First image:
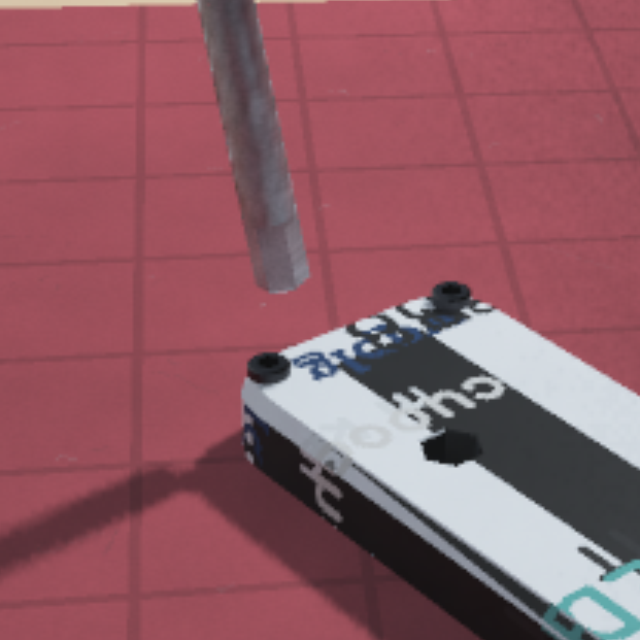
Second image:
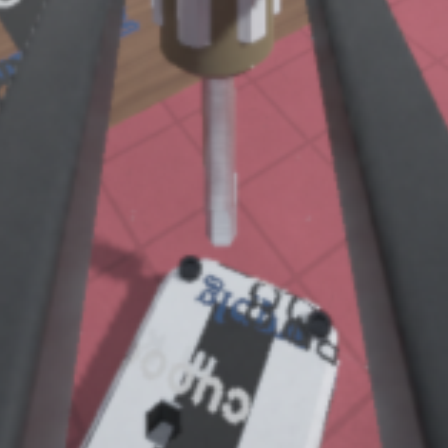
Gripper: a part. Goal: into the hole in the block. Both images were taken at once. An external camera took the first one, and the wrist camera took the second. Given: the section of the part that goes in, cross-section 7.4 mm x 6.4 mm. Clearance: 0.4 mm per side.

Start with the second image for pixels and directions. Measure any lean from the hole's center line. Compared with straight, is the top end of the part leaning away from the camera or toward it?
Away

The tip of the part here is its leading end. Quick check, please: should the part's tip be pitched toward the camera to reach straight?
No

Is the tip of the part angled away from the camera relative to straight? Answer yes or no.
no

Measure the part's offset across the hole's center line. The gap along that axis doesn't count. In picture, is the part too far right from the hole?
Yes

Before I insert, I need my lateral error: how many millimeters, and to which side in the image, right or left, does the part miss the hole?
14.1 mm, right

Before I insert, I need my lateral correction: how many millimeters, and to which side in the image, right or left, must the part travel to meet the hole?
14.1 mm, left

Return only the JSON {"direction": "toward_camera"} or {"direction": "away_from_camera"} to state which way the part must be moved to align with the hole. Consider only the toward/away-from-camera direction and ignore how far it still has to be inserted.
{"direction": "toward_camera"}

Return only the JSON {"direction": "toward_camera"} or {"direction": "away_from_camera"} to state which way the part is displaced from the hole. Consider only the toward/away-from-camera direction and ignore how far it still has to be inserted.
{"direction": "away_from_camera"}

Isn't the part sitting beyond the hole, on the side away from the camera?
Yes
